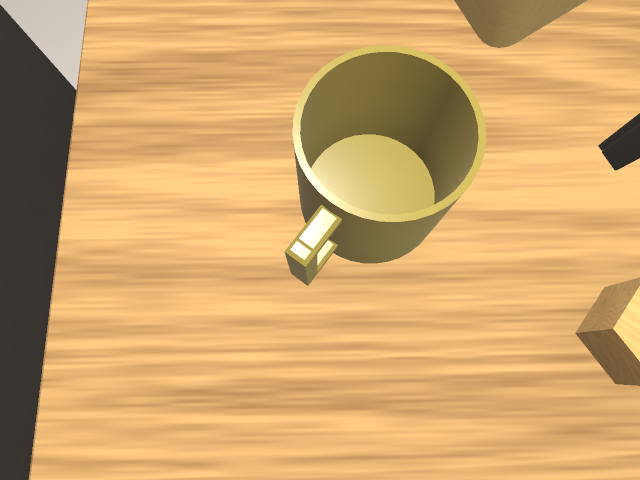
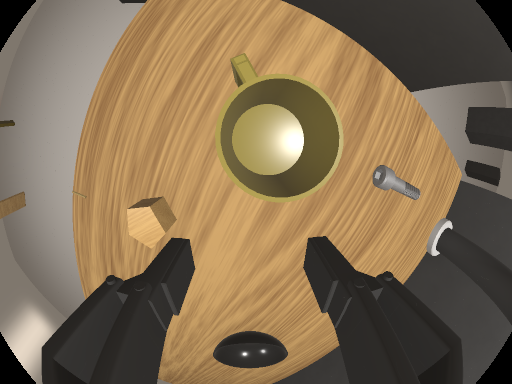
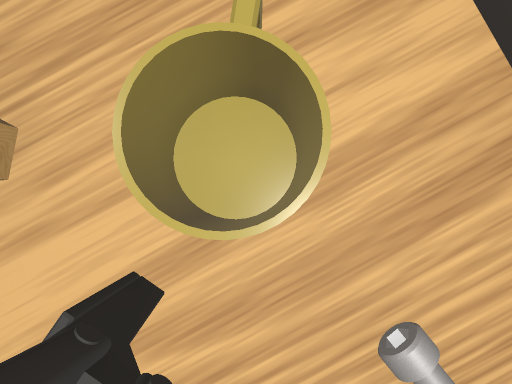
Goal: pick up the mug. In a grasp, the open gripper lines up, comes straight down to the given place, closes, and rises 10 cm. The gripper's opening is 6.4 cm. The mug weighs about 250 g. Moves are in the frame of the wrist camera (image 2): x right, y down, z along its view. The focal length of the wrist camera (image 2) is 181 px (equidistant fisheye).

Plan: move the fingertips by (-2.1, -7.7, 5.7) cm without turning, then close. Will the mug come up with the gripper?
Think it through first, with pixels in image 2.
Open fingertips: (192, 145) and (264, 143)
Their height above the table: 4.6 cm
Way in: clear.
The fingers overlap it by 4.3 cm from their tips.
Width at the pads: 0.6 cm
Once gripped, the pads press on it about 10° from head-on.
Weight: about 250 g
Center of mass: (270, 133), 4.0 cm horizontally from the middle of where it's gripped
The pads can hold that.
Answer: Yes
